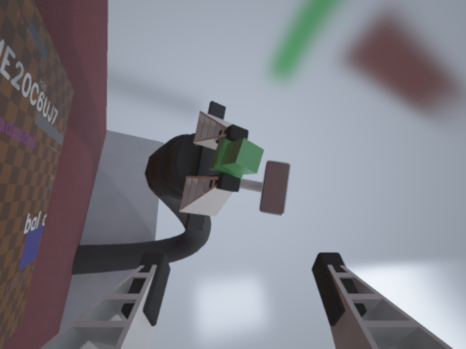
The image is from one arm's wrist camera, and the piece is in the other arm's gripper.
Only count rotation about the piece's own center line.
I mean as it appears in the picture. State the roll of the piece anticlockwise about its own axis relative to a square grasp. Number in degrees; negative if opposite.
-10
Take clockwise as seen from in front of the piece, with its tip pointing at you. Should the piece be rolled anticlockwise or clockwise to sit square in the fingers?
Anticlockwise
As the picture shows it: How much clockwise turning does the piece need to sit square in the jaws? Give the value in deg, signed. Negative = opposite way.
-10
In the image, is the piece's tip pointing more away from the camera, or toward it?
Toward
